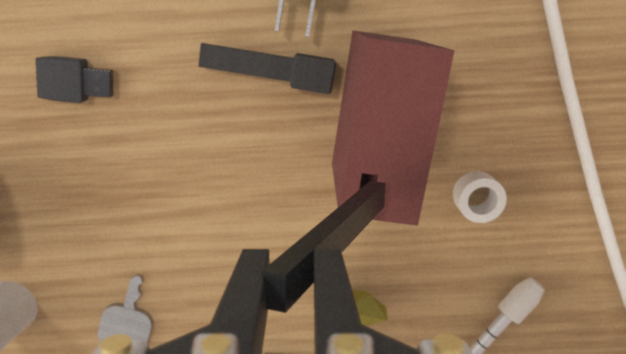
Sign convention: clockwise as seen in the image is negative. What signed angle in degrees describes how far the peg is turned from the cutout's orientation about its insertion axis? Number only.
8

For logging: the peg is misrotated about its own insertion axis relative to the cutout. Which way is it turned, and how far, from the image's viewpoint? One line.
counterclockwise 8 degrees

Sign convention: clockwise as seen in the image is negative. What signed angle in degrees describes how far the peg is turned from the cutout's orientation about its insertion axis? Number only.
8

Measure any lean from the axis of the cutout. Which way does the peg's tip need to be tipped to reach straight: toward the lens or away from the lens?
Toward the lens, by 11°.

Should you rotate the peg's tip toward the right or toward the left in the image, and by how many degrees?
Toward the left, 19°

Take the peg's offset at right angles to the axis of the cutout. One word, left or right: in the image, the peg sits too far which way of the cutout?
right

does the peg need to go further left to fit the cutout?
yes

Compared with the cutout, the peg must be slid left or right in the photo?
Left

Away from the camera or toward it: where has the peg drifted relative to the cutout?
Away from it

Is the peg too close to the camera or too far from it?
Too far

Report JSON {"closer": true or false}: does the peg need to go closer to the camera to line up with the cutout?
{"closer": true}
